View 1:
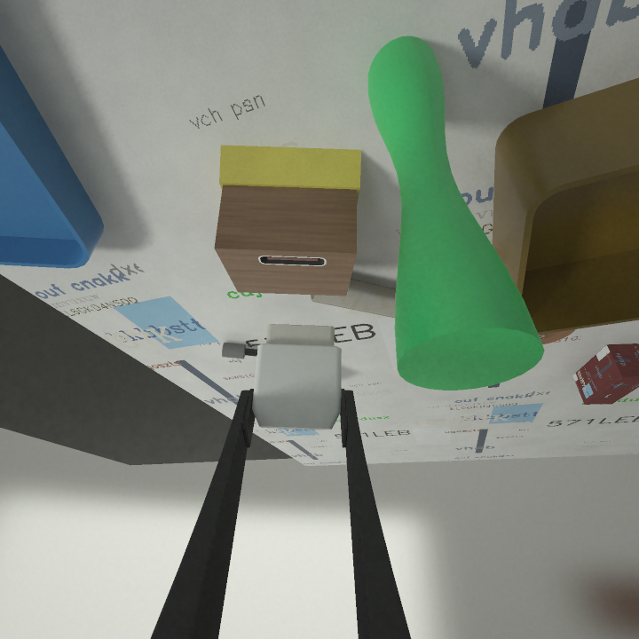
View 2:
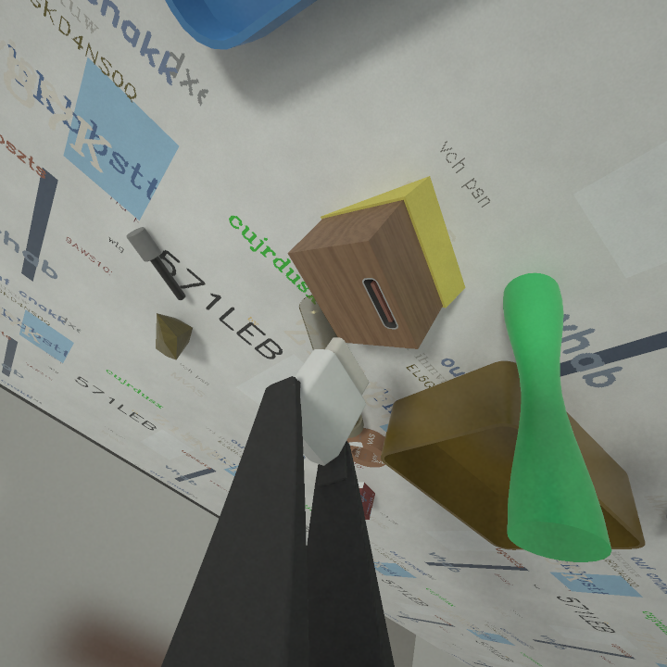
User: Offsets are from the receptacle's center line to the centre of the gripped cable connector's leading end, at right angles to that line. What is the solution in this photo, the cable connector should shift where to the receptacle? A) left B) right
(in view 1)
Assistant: A

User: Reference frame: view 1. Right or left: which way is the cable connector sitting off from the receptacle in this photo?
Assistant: right

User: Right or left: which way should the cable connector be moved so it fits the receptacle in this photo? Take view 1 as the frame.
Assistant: left

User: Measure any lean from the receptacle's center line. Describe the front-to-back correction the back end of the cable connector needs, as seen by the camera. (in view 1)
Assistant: Leaning away from the camera
